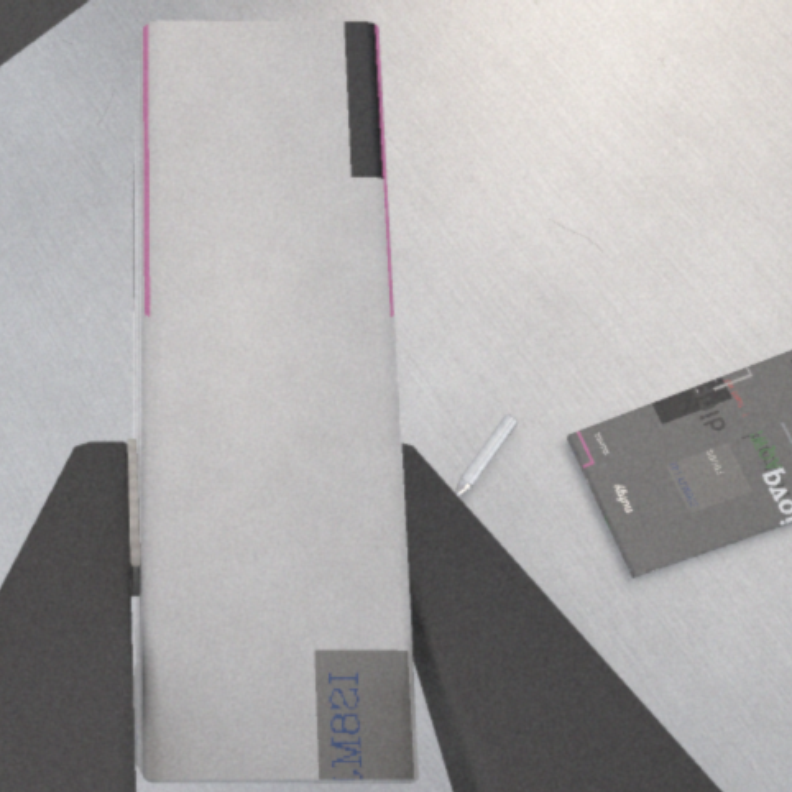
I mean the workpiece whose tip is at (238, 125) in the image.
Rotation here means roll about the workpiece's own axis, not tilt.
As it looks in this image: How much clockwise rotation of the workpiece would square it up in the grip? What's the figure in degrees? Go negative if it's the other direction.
0

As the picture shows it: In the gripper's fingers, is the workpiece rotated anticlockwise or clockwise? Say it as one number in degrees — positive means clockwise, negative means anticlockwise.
0
